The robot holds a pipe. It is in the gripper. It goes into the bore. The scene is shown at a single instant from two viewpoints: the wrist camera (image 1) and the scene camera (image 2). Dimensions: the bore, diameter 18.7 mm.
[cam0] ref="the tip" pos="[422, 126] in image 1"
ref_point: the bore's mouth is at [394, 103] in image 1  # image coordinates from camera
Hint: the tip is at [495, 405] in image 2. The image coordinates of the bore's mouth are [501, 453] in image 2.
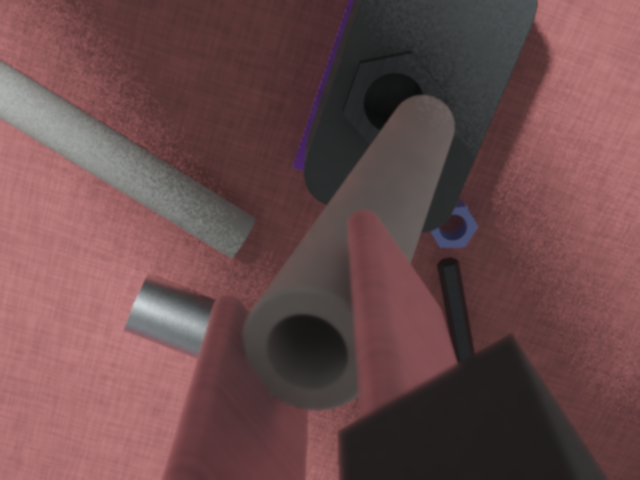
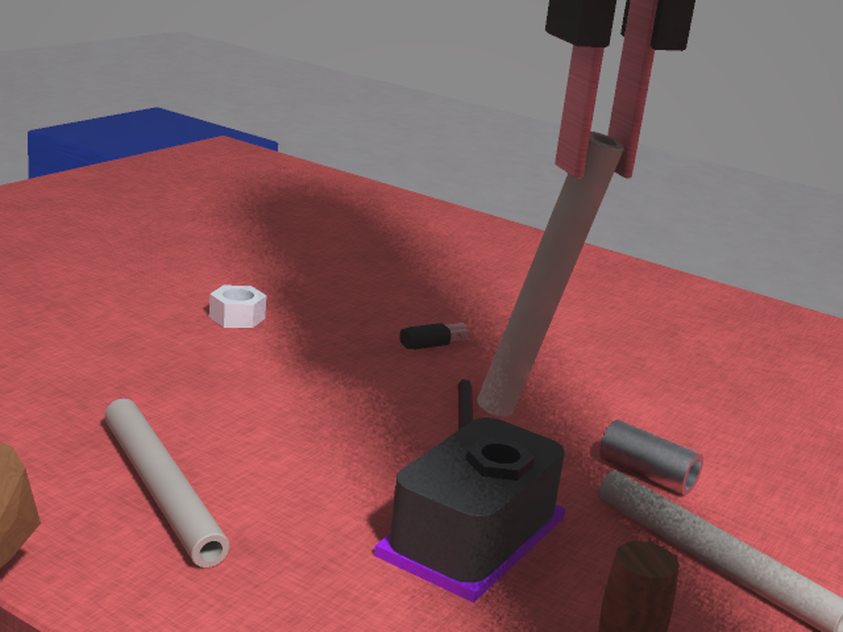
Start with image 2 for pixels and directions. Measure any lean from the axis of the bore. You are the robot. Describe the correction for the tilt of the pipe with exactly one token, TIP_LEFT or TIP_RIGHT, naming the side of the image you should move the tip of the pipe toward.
TIP_RIGHT
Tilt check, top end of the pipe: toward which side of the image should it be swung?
Left
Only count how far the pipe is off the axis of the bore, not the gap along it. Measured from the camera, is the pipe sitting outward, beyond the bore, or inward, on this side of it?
Outward
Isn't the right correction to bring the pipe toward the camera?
Yes
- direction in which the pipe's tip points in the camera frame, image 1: [0.22, -0.34, 0.91]
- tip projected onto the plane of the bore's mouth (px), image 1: [414, 109]
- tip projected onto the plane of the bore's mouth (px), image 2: [488, 449]
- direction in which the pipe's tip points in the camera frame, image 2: [-0.31, 0.85, 0.43]
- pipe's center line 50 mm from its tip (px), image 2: [532, 314]
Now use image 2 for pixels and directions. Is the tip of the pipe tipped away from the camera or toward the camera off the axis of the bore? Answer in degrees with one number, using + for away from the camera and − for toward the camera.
2
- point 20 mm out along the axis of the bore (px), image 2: [506, 416]
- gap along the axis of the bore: 23.3 mm
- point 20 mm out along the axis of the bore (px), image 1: [399, 118]
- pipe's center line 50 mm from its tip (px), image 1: [398, 174]
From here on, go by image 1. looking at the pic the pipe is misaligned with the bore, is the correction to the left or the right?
to the left
